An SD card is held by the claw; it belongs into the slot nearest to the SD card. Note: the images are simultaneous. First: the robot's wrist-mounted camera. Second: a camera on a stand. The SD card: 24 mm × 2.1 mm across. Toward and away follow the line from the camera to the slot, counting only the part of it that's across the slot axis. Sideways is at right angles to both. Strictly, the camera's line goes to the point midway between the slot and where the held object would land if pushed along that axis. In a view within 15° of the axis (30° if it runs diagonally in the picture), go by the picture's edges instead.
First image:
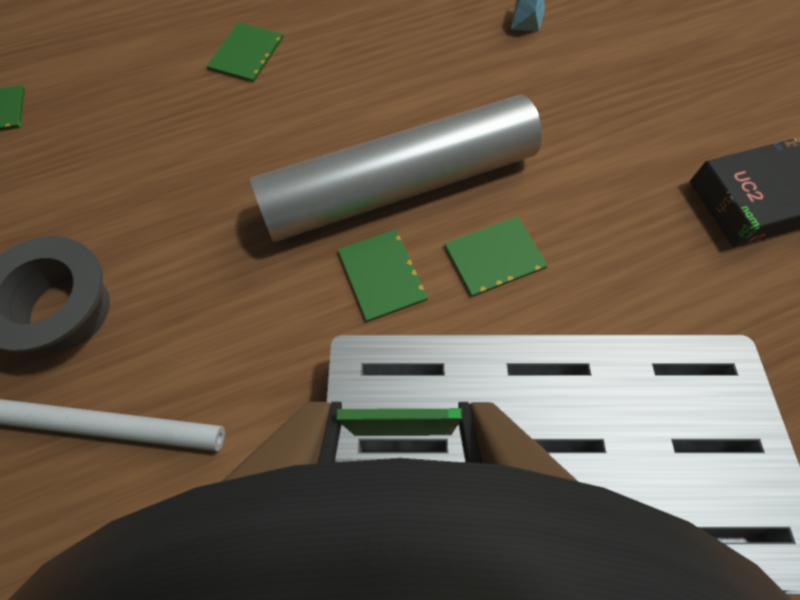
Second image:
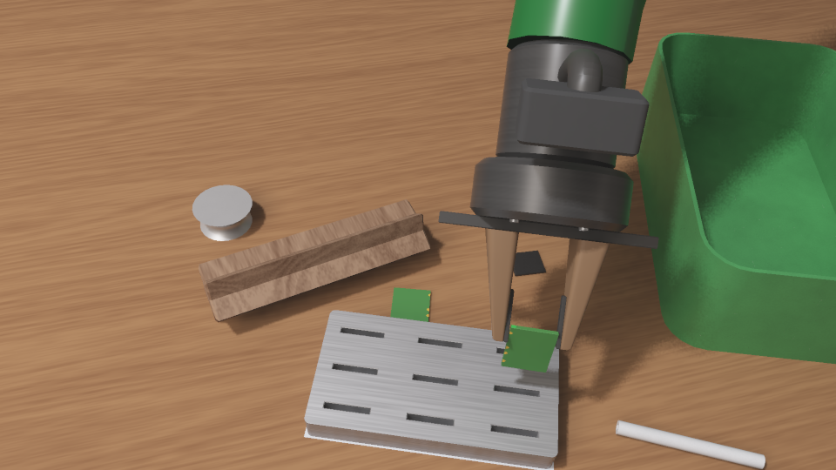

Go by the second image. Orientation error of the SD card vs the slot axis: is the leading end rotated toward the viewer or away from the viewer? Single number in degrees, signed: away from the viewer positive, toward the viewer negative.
-9
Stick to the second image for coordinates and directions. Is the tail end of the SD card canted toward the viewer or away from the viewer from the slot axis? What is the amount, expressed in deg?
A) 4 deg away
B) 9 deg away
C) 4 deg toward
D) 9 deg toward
B
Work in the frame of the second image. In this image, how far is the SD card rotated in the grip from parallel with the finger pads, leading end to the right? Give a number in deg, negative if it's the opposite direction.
-2
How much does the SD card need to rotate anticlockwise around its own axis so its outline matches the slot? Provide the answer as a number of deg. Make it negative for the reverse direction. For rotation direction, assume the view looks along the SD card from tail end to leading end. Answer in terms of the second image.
0
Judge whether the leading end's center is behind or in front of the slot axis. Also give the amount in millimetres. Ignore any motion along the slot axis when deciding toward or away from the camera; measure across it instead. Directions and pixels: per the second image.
2.0 mm behind
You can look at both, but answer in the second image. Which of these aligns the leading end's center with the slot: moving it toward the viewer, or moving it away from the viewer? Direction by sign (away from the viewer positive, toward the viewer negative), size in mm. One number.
-2.0
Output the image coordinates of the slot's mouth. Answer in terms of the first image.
[402, 445]
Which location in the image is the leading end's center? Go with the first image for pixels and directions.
[402, 431]
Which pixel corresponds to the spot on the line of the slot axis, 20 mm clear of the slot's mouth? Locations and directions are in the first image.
[403, 426]
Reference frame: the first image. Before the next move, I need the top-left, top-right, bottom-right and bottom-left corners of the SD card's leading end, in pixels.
[355, 427], [451, 427], [451, 435], [354, 436]
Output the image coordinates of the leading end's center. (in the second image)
[523, 367]
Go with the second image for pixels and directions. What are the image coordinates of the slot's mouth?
[517, 390]
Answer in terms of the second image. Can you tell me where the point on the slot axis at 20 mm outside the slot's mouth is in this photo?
[522, 373]
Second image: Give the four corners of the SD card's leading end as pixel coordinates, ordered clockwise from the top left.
[501, 363], [545, 369], [545, 372], [500, 366]
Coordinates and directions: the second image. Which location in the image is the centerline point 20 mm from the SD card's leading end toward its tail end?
[530, 344]
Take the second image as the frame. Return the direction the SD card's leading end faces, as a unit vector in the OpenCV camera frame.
[-0.08, 0.73, 0.68]
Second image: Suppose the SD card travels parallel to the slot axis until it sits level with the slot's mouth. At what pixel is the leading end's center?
[517, 387]
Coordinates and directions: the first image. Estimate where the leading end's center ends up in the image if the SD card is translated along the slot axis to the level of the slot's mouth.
[402, 453]
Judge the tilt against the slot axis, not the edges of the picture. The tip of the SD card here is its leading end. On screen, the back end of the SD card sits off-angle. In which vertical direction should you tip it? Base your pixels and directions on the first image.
Up
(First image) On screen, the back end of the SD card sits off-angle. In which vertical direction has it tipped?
Down
